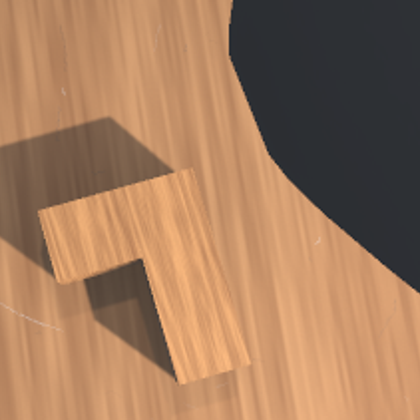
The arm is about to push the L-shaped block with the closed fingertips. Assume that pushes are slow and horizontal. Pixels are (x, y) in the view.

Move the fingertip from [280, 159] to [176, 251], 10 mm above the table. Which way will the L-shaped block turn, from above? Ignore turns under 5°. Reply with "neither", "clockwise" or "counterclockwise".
neither
